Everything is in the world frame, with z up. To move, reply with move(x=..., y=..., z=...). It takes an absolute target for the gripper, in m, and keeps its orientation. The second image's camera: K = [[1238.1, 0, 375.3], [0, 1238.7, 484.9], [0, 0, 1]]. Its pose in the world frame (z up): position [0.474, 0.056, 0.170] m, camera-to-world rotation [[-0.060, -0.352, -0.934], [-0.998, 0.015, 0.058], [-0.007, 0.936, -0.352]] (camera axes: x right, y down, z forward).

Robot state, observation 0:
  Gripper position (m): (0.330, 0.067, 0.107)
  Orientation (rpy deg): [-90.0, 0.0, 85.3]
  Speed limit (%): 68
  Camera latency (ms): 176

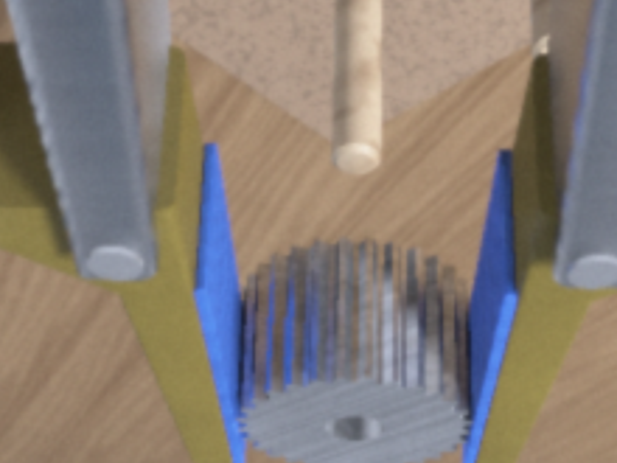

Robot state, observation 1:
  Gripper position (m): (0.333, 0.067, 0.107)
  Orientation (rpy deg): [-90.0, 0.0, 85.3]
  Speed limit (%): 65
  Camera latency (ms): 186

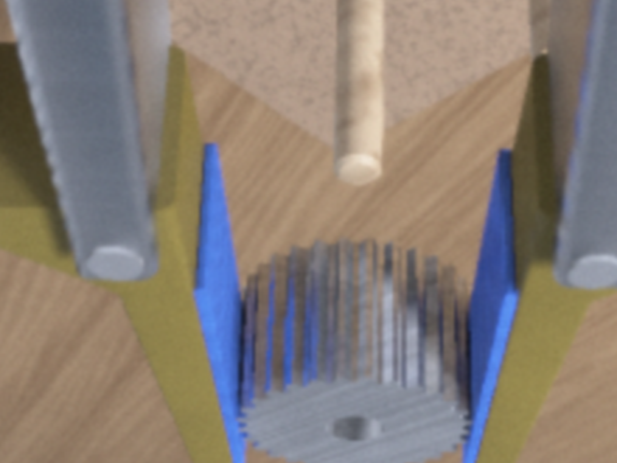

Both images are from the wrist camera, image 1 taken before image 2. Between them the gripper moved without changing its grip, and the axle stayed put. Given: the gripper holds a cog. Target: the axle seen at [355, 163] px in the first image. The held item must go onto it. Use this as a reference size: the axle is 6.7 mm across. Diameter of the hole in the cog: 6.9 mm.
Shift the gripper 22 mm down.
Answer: move(x=0.333, y=0.067, z=0.085)
